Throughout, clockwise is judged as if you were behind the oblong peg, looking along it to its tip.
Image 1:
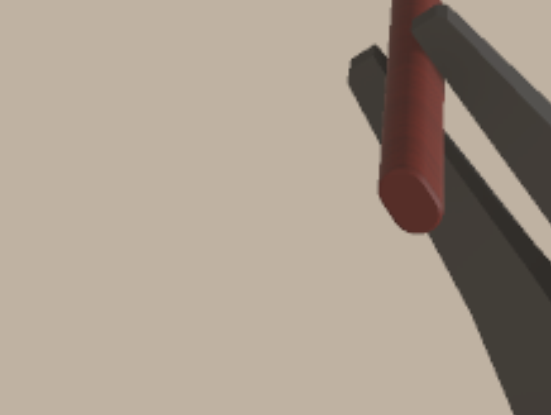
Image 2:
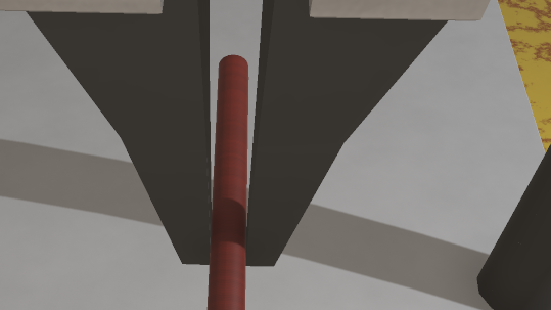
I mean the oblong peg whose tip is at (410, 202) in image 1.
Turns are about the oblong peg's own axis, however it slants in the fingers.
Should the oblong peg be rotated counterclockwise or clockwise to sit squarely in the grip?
clockwise
